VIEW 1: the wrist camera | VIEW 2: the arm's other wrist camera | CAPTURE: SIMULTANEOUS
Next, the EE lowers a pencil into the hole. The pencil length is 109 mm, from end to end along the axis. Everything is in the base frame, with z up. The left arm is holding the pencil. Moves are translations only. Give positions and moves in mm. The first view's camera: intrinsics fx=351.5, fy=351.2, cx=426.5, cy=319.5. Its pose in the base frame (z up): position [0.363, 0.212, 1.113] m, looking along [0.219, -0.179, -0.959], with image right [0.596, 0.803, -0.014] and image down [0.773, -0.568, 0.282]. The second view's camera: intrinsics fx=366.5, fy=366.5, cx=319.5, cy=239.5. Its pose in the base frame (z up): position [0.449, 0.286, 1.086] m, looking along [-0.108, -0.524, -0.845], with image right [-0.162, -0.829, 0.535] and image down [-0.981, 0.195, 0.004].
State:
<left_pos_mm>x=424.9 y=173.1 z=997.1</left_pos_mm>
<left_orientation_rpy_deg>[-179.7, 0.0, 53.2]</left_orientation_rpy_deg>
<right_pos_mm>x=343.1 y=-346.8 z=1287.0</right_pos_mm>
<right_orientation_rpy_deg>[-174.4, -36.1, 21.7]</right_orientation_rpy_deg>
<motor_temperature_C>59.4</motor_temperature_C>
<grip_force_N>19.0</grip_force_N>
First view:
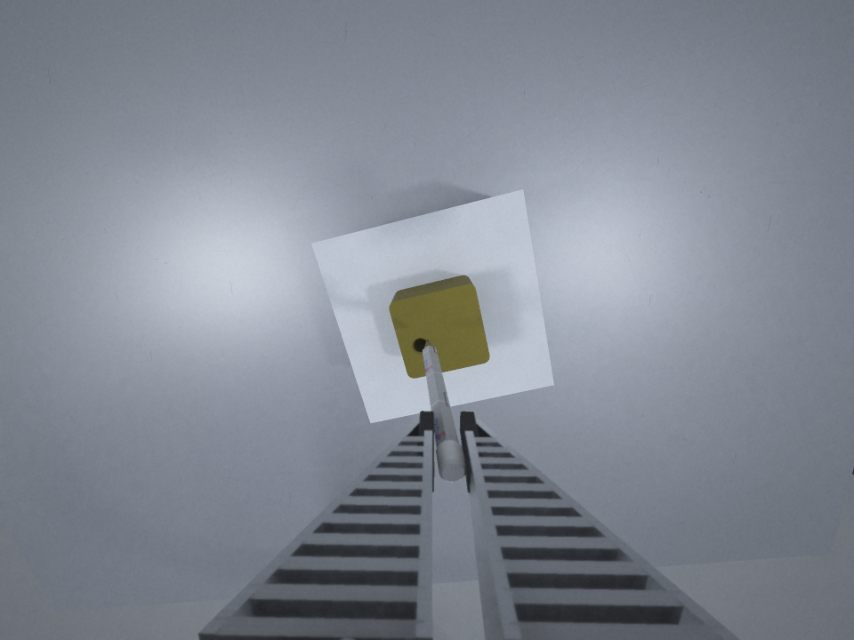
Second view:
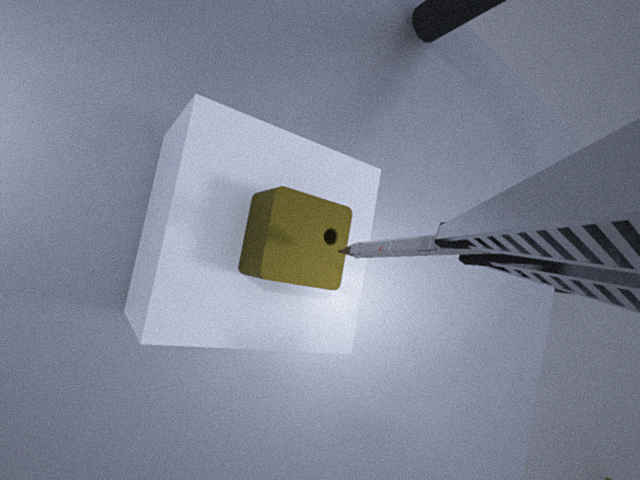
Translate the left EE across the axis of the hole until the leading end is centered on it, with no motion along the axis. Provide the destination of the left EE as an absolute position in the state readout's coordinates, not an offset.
x=431.5 y=162.0 z=997.1
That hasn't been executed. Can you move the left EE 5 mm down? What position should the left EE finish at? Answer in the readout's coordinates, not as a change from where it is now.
x=424.9 y=173.1 z=992.1
